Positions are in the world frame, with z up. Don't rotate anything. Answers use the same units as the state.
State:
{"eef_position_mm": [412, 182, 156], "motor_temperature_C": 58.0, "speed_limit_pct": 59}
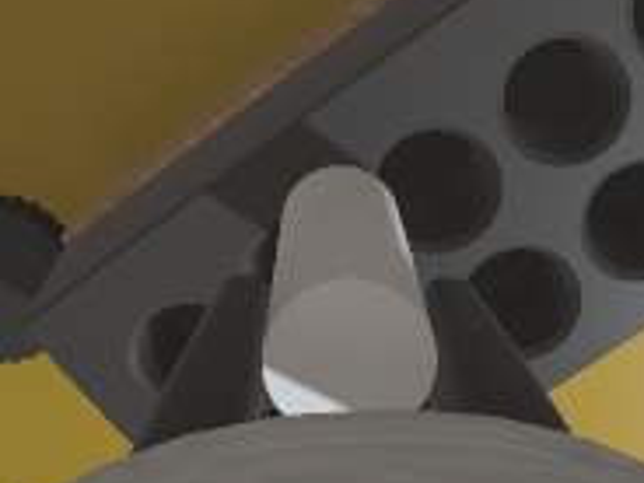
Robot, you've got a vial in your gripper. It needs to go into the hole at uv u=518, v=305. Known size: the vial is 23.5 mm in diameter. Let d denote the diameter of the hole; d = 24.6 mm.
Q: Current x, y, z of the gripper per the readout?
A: [412, 182, 156]
